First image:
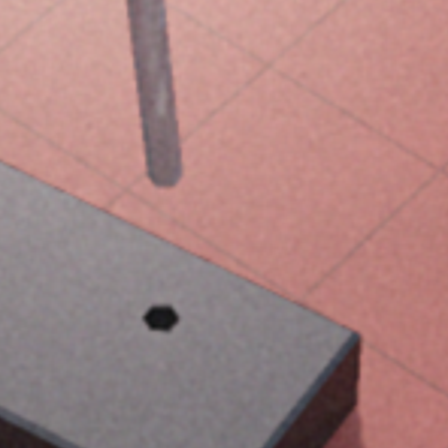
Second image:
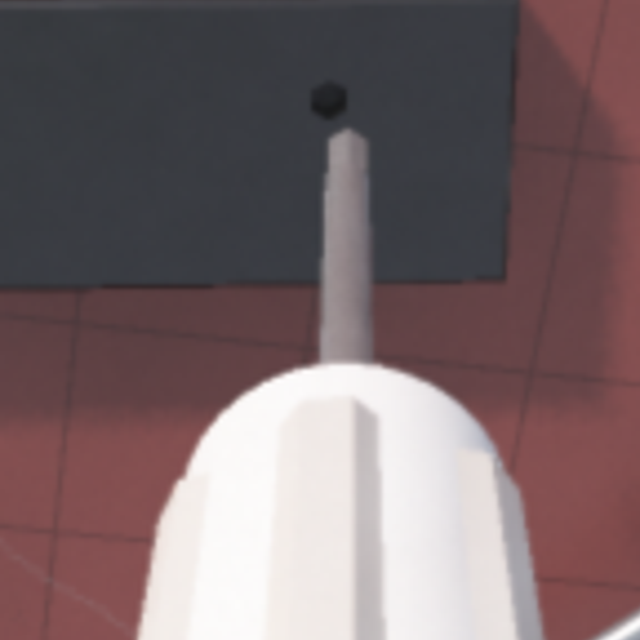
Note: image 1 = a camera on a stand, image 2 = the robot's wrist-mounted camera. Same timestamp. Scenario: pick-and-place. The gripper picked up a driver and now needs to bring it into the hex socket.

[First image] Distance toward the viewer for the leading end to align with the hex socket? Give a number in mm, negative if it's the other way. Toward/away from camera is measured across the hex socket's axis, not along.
+1.1
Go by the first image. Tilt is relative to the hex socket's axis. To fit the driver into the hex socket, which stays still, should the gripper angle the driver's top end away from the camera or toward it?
Angle the top end 3 degrees toward the camera.
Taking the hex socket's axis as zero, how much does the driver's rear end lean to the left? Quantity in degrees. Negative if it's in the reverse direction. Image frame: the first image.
+4
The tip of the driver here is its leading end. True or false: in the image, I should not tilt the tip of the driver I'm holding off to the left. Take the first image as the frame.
False
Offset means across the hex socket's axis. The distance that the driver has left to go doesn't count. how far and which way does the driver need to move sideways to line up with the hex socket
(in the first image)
0.7 mm left
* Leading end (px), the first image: (165, 177)
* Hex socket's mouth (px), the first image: (161, 318)
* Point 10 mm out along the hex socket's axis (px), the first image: (160, 254)
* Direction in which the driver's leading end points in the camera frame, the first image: [0.05, 0.61, 0.79]
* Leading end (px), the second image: (347, 148)
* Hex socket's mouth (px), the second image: (329, 100)
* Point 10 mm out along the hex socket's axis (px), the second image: (337, 129)
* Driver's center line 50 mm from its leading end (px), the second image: (346, 356)
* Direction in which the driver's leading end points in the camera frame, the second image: [0.01, -0.46, 0.89]
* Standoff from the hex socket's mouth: 20.2 mm
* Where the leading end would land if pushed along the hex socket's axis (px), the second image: (329, 87)
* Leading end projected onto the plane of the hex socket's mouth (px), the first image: (167, 310)
